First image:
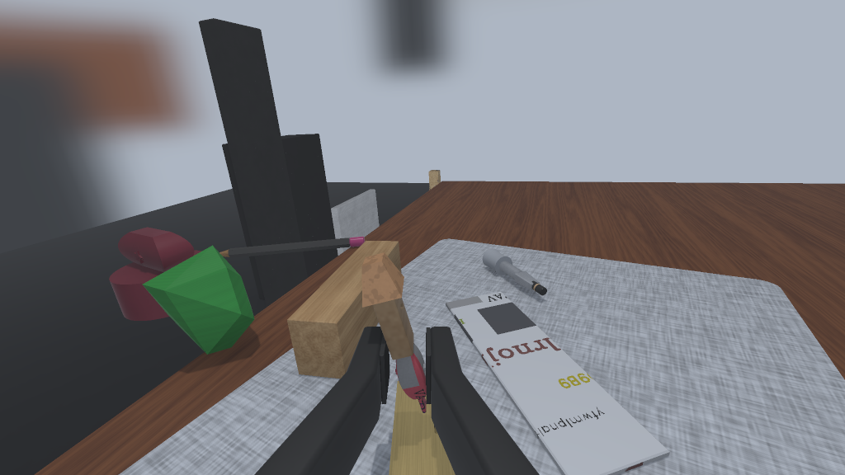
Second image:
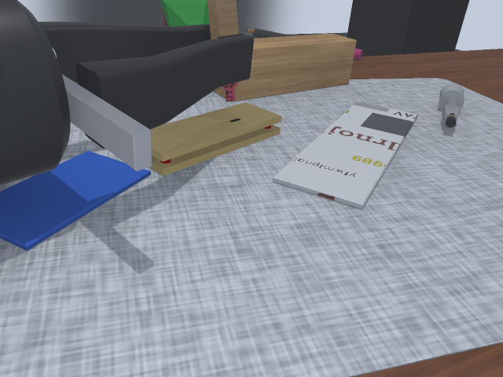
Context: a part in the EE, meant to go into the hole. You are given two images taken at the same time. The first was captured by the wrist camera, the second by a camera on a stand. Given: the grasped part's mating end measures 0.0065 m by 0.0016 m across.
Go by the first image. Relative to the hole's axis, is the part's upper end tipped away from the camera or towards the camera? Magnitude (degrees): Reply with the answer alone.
away, 1°
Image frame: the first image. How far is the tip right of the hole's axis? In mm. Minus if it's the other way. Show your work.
Tip at (424, 406), hole at (437, 425)
Gap along the axis ≈ 9.5 mm
Pushed straight in, it lands at (425, 425)
Its miss has a component of 11.4 px left
Scale that way ≈ 2.53 px/mm
Offset = 11.4 / 2.53 = 4.5 mm
Final answer: -4.5
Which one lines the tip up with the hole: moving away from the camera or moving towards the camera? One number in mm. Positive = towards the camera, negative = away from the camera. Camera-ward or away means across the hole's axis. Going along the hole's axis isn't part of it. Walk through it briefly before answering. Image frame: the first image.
The first image: tip at (424, 406), hole at (437, 425)
The second image: tip at (230, 100), hole at (235, 120)
Let g be the gap along the axis, d the offset away from the first image's camera, and s the offset to the right in the first image
s ≈ -4.5 mm
In the first image it looks 6.8 mm out along the axis: 0.68 g + 0.74 d + 0.02 s = 6.8
In the second image it looks 10.1 mm out along the axis: 0.93 g + 0.26 d - 0.24 s = 10.1
Solving: g = 9.5 mm, d = 0.5 mm
Final answer: 0.5
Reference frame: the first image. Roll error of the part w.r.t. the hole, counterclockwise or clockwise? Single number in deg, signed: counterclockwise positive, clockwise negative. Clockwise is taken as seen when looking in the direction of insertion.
0
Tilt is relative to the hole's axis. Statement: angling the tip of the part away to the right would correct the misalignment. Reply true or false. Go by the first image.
false
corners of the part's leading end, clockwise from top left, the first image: (422, 401), (426, 400), (426, 412), (422, 413)
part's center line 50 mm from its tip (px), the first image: (385, 295)
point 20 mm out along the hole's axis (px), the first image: (434, 385)
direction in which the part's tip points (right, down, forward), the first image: [0.27, 0.91, 0.31]
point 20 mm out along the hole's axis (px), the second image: (236, 83)
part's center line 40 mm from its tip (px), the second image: (223, 20)
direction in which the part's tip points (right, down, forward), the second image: [0.07, 0.93, 0.36]
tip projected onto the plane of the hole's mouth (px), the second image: (230, 117)
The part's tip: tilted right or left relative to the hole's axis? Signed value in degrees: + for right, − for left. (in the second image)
8
